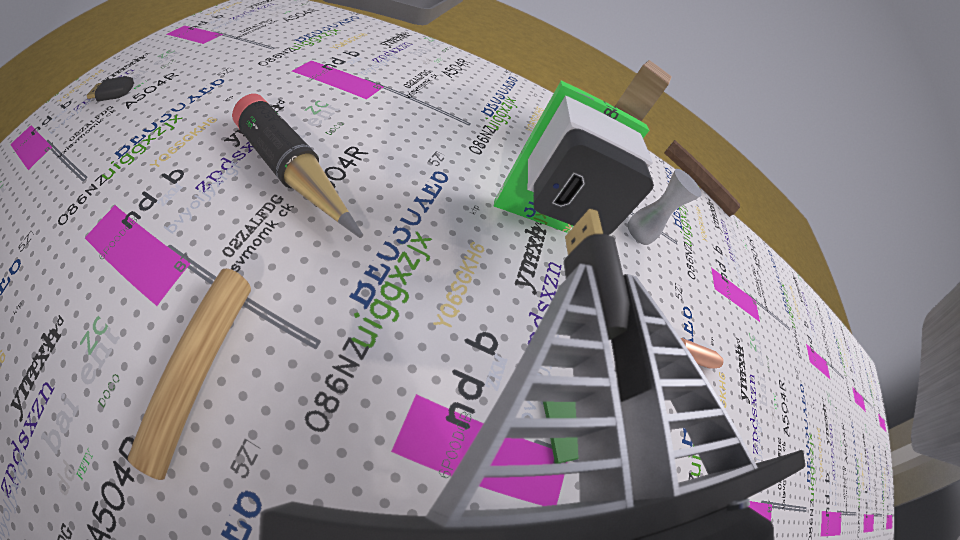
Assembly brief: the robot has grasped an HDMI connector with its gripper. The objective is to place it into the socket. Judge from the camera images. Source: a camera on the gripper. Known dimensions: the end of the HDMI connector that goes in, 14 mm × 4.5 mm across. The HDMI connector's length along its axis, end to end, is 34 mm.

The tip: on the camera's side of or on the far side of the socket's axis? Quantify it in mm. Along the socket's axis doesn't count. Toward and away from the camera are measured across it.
5.0 mm to the camera's side
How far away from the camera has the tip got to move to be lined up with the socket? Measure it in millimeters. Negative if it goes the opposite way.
5.0
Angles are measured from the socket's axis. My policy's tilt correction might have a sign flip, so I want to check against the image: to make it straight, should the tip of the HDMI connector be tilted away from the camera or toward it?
The tip should be tilted away from the camera.
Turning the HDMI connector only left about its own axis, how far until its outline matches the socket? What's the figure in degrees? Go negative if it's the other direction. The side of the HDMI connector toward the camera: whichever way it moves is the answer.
-2
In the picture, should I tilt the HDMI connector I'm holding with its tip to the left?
No
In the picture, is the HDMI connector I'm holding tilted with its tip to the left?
Yes
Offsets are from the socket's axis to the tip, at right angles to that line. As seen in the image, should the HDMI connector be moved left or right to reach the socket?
Left
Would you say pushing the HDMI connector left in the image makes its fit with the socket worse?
No
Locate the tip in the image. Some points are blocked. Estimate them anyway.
(583, 224)
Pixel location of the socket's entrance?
(569, 191)
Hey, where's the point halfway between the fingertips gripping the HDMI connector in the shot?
(598, 281)
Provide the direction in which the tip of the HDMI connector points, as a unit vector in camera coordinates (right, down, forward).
[-0.01, -0.88, 0.48]
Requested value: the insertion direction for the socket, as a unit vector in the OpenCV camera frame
[0.11, -0.80, 0.59]
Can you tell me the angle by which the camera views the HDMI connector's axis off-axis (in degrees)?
55
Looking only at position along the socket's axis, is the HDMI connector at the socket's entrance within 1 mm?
no
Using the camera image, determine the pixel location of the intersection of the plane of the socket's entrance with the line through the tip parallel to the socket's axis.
(577, 178)
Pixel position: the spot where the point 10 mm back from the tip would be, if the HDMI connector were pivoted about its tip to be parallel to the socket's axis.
(585, 250)
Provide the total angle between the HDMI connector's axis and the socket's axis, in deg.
10
